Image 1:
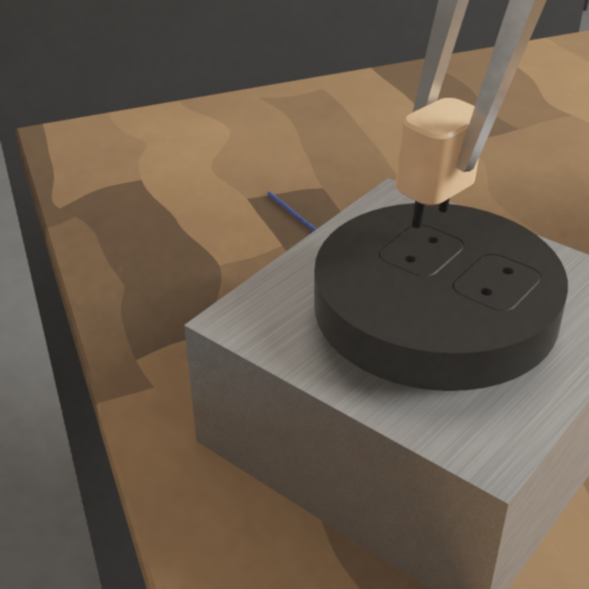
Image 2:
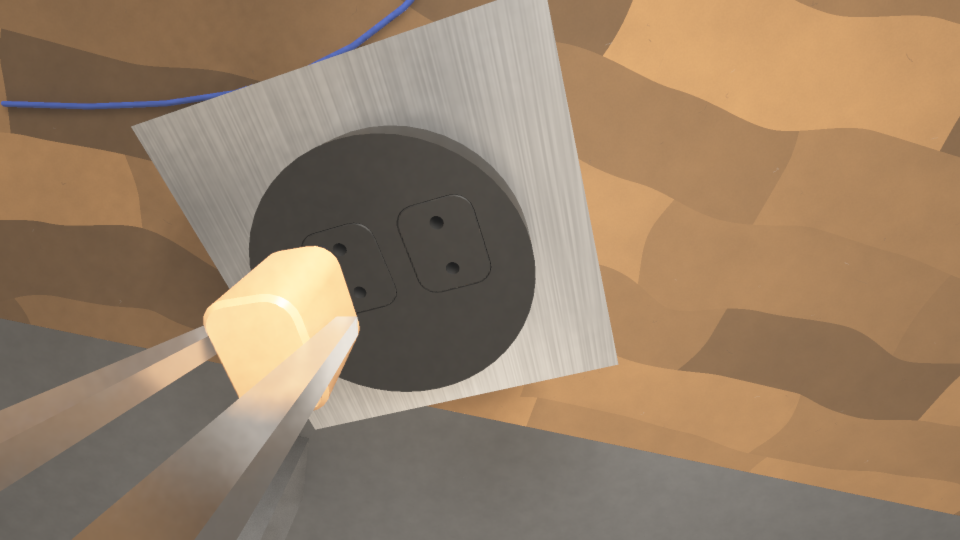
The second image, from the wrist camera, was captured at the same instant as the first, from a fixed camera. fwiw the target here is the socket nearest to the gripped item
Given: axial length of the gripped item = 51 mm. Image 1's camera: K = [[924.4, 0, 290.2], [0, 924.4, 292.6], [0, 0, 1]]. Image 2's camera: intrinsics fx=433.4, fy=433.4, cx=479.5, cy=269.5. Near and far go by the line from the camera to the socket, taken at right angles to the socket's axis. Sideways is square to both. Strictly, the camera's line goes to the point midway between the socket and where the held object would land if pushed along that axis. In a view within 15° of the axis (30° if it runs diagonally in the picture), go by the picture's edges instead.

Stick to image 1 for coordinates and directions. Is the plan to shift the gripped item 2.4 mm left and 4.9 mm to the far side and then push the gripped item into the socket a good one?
Not yet. That move goes the wrong way. Tilt the gripped item's back end 2 degrees left, pivoting on its tip. Roll it 7 degrees counterclockwise, as seen from its back end. Move the gripped item 2.4 mm left and 4.9 mm to the near side. Then push it straight in.
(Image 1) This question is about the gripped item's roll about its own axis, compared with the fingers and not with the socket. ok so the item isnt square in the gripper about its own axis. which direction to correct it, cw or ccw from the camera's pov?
cw
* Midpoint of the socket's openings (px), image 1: (421, 249)
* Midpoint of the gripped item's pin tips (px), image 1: (430, 218)
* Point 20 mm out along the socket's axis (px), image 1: (425, 212)
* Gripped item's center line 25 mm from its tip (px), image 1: (437, 169)
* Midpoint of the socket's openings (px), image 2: (349, 271)
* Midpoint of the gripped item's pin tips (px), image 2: (331, 275)
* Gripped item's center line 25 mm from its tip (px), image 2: (305, 310)
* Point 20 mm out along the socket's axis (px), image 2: (332, 296)
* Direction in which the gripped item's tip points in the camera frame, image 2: [0.00, -0.40, 0.91]
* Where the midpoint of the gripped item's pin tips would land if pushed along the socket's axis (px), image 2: (343, 259)
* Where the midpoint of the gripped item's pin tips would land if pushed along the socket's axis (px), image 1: (427, 243)
